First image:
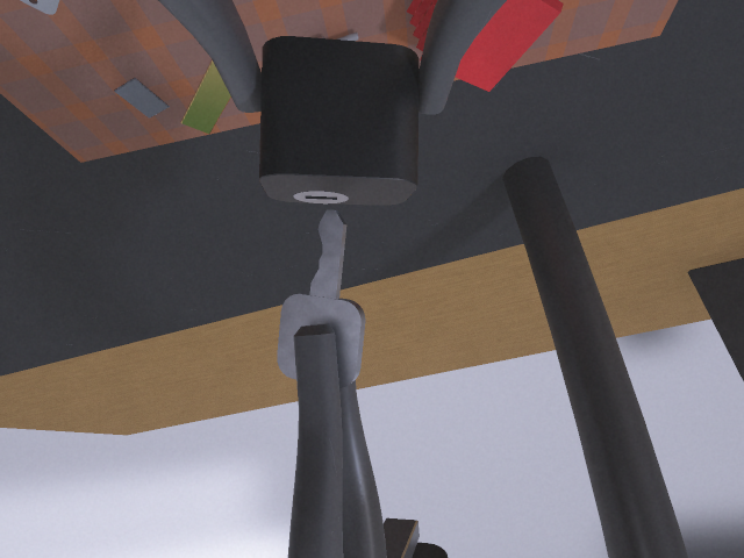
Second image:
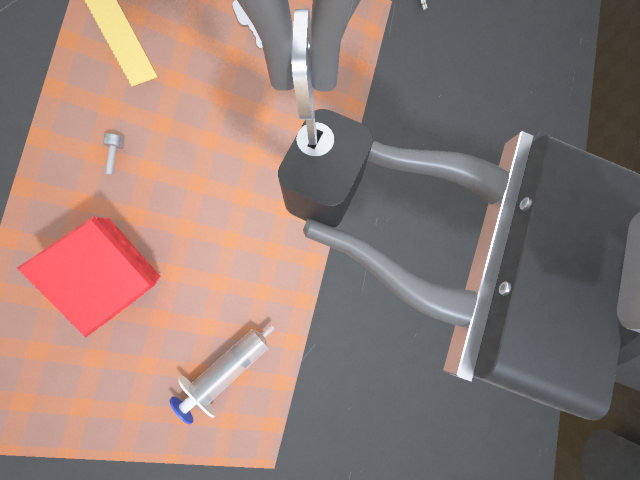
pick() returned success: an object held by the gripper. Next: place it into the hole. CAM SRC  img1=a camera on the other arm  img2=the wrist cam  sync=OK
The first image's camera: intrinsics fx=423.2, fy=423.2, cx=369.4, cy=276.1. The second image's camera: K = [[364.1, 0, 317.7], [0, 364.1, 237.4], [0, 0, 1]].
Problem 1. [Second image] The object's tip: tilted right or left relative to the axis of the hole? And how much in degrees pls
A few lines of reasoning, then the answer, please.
Tip at [313, 141]
30 mm back along its center line: [304, 69]
If it were straight, that would be at [312, 80]
The difference has a component of 8.1 px left
At about 3.98 px/mm, that's 8.1 / 3.98 = 2.0 mm
Its tail end leans asin(2.0 / 30) = 4° that way, so its tip points right
=> right, 4°
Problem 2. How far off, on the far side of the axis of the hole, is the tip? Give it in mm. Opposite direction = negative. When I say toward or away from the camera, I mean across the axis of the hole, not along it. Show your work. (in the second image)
The second image: tip at [313, 141], hole at [315, 139]
The first image: tip at [332, 210], hole at [321, 197]
Let g be the gap along the axis, d the offset away from the second image's camera, and s the offset to the right in the second image
s ≈ -0.7 mm
In the second image it looks -0.9 mm out along the axis: 0.5 g + 0.87 d = -0.9
In the first image it looks 2.8 mm out along the axis: 0.98 g + 0.1 d - 0.2 s = 2.8
Solving: g = 3.0 mm, d = -2.8 mm
=> -2.8
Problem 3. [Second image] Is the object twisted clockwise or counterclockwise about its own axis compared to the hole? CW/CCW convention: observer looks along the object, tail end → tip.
counterclockwise
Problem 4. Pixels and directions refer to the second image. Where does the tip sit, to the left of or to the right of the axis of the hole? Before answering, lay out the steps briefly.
Tip at [313, 141], hole at [315, 139]
Gap along the axis ≈ 3.0 mm
Pushed straight in, it lands at [313, 146]
Its miss has a component of 1.9 px left
Scale that way ≈ 2.95 px/mm
Offset = 1.9 / 2.95 = 0.6 mm
=> left
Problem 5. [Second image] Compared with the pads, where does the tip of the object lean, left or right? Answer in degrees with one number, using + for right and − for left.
+4
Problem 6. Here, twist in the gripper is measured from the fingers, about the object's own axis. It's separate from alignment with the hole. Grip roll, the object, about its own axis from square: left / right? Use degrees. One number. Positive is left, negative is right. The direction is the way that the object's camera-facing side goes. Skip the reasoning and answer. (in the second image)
0
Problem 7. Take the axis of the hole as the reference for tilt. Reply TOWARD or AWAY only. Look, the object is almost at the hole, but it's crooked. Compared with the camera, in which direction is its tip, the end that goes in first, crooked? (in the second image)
TOWARD
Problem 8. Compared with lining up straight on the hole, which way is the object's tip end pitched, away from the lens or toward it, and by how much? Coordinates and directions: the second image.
Toward the lens, 7°
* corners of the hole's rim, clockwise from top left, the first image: [304, 195], [337, 196], [336, 199], [305, 198]
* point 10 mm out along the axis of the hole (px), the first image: [320, 240]
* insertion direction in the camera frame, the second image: [-0.01, 0.26, 0.97]
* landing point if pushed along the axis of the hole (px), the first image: [333, 197]
